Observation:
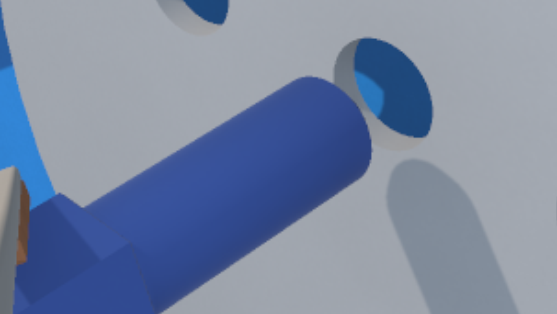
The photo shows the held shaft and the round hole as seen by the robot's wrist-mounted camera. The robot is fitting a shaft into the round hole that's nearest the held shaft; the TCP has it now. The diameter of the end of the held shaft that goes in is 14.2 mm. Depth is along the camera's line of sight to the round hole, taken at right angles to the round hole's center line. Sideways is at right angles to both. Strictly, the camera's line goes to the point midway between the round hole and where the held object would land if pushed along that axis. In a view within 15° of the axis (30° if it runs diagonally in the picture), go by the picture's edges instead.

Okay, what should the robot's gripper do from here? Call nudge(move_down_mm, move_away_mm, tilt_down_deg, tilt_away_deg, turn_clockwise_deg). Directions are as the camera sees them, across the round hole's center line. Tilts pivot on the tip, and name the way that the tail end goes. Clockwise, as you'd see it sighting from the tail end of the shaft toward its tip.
nudge(0.1, 0.0, 0, 0, 0)
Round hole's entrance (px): (381, 95)
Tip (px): (331, 126)
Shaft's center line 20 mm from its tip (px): (218, 198)
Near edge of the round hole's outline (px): (419, 71)
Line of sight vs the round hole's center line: 47 deg
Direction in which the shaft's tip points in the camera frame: [0.73, -0.44, 0.52]
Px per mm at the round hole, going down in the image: 8.1
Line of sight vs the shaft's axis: 49 deg
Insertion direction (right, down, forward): [0.73, -0.44, 0.52]
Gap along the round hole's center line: 9.6 mm
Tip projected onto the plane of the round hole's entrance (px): (381, 94)
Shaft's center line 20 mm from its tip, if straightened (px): (218, 198)
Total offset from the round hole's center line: 0.1 mm
